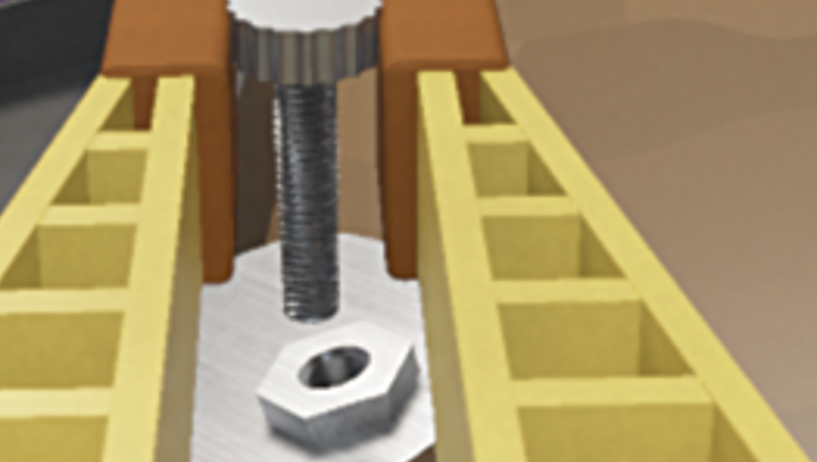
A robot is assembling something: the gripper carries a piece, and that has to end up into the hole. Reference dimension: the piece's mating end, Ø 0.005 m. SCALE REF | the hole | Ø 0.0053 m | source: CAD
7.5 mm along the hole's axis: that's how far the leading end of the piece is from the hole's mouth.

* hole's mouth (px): (334, 367)
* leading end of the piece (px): (310, 310)
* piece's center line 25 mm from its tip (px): (305, 32)
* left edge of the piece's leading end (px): (281, 313)
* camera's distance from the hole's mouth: 18.4 cm
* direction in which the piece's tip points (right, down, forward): [0.01, 0.91, 0.42]
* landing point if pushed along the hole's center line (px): (335, 384)
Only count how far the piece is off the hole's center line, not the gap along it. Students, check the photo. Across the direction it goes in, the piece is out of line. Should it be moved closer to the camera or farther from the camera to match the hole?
Farther
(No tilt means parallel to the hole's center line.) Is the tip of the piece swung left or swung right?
It's swung left.
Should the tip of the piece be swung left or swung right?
It should be swung right.
